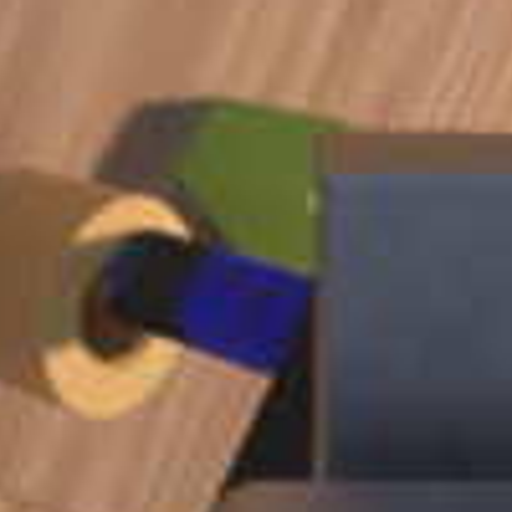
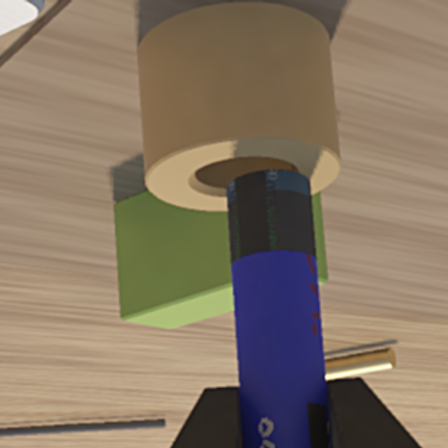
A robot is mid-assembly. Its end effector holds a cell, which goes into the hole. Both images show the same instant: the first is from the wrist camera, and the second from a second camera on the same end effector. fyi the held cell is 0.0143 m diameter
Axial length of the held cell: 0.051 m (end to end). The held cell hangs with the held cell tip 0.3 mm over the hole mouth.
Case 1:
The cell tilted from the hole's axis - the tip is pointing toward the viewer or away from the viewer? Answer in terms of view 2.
away

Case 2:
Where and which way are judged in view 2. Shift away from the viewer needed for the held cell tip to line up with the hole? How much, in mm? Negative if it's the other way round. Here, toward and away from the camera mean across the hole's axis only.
-3.2

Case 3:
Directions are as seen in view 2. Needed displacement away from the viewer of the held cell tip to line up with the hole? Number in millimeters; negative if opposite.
-3.2

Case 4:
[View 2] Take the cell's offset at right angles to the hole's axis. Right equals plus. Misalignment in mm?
4.0 mm
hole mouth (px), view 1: (123, 309)
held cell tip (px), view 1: (138, 276)
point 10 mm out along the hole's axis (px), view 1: (177, 326)
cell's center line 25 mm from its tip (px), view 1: (277, 322)
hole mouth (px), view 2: (243, 178)
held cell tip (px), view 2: (268, 184)
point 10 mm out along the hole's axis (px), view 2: (248, 236)
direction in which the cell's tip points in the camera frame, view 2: [-0.06, -0.98, 0.19]
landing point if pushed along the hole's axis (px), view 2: (268, 182)
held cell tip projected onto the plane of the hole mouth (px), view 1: (137, 275)
